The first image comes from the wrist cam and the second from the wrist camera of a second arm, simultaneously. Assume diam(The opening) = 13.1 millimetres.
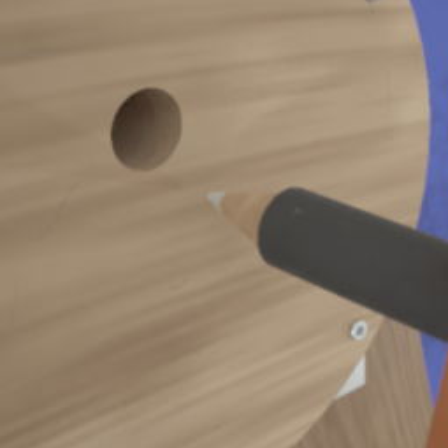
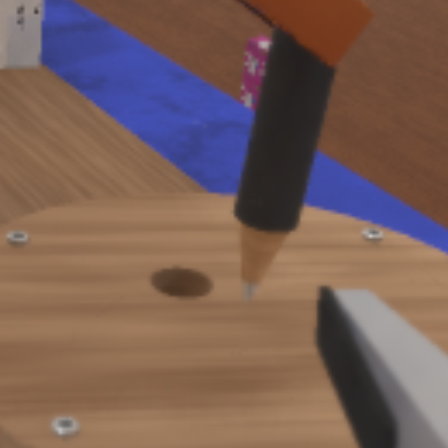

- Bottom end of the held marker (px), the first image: [210, 196]
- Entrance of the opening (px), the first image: [147, 129]
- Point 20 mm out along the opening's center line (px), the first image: [221, 155]
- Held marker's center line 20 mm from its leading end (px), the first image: [295, 230]
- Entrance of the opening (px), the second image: [181, 282]
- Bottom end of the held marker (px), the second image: [246, 299]
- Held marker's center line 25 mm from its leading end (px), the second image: [273, 186]
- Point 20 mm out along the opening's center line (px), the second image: [191, 193]
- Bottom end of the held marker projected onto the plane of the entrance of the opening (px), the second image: [245, 311]
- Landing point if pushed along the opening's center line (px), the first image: [201, 192]
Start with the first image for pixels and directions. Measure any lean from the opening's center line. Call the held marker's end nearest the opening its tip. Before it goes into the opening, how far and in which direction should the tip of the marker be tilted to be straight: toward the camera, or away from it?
5° away from the camera
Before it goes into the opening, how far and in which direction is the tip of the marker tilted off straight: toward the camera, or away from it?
5° toward the camera
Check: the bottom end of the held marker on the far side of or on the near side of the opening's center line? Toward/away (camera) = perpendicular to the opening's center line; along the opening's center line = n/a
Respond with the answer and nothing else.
Far side
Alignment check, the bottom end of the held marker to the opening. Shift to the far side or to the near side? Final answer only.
Near side
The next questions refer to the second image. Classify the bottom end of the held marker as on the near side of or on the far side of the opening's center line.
Near side
